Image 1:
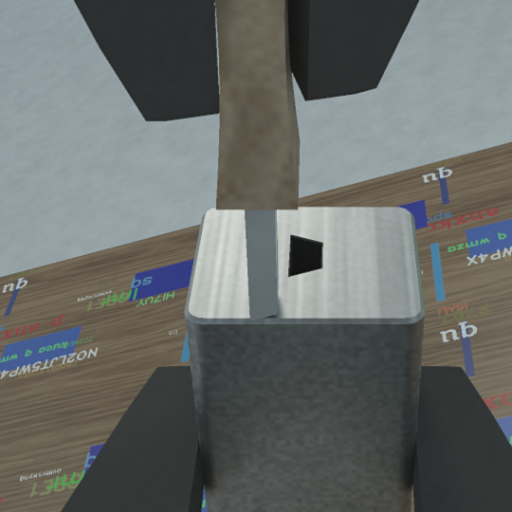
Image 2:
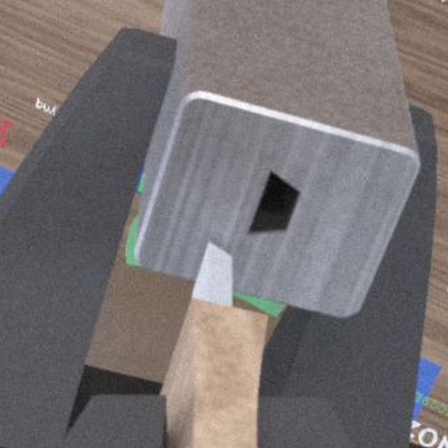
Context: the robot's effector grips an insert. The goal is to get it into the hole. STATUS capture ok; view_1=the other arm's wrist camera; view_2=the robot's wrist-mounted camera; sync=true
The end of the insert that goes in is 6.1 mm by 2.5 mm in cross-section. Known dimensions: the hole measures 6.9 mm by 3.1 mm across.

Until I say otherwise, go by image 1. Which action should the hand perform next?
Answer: Shift the insert 4.2 mm right and 7.7 mm farther from the camera. Then guide it straight in.
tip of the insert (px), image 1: (265, 302)
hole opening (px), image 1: (306, 255)
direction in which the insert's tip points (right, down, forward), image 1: [-0.01, 0.80, 0.60]
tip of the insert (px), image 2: (213, 267)
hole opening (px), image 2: (275, 207)
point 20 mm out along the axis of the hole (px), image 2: (280, 335)
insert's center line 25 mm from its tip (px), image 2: (211, 439)
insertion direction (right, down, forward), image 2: [0.00, -0.54, 0.84]
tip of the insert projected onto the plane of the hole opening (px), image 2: (213, 266)
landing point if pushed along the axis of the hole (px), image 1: (265, 304)
